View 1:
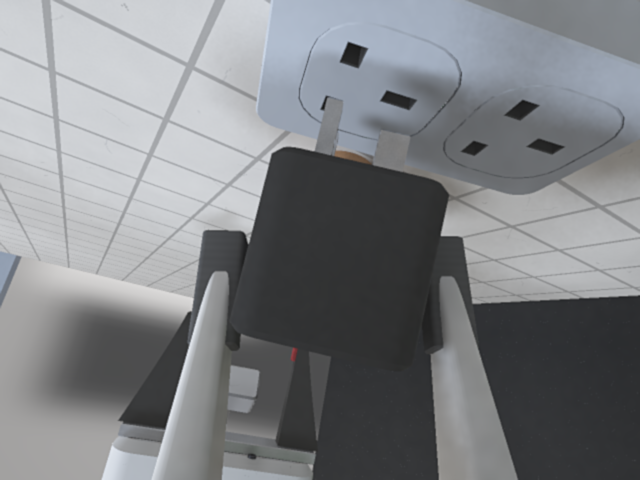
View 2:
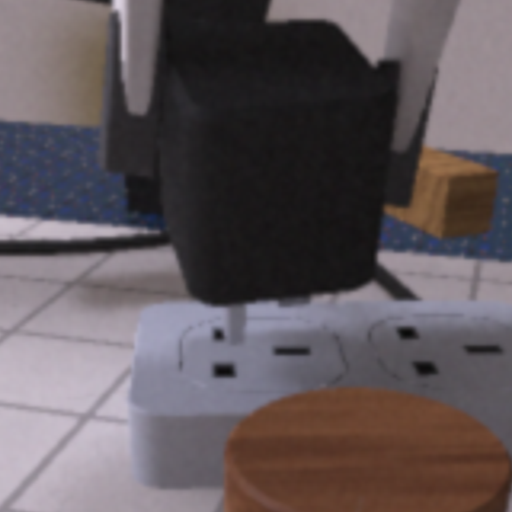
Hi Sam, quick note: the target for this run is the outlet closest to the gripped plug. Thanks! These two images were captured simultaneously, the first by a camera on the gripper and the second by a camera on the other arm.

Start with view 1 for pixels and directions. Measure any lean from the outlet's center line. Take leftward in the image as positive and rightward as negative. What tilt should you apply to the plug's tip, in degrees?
3.6°
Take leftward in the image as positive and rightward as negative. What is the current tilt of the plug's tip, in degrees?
-3.6°
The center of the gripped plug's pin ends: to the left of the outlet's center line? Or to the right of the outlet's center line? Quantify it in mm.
0.1 mm right
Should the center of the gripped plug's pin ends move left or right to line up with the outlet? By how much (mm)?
0.1 mm left
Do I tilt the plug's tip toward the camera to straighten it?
No.
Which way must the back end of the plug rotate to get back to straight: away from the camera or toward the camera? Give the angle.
Toward the camera, 12.8°
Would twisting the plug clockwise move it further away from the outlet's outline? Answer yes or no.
No
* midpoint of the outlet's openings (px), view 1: (373, 92)
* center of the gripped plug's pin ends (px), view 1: (367, 127)
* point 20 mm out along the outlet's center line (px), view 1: (363, 155)
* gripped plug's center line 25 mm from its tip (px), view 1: (347, 216)
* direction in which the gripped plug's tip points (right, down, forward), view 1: [0.23, -0.97, 0.08]
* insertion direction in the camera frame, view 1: [0.18, -0.94, 0.30]
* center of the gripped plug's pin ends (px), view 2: (262, 306)
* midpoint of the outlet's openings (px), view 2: (261, 351)
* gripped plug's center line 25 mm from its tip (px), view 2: (265, 211)
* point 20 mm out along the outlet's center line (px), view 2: (263, 273)
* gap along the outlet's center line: 11.6 mm
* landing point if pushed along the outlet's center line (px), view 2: (261, 350)
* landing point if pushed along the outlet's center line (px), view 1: (373, 92)
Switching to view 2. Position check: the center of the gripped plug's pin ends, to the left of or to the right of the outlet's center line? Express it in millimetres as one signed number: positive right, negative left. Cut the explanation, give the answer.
0.0
